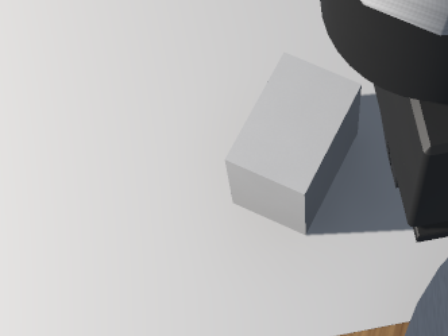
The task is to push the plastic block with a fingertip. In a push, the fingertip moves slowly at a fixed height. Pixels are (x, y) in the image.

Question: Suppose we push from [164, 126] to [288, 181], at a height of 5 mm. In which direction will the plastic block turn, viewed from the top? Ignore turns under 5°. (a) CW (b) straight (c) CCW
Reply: c
